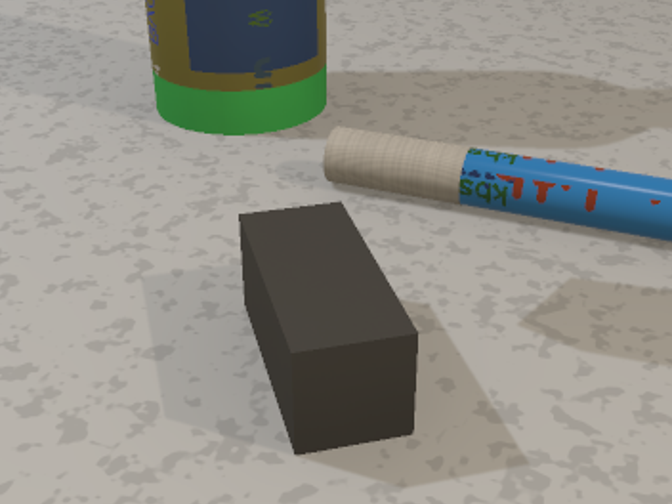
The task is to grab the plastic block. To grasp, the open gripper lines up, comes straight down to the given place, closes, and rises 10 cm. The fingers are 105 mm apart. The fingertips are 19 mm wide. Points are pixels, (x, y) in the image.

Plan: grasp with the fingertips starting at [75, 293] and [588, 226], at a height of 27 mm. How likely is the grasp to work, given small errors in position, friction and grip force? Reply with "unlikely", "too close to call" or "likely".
unlikely
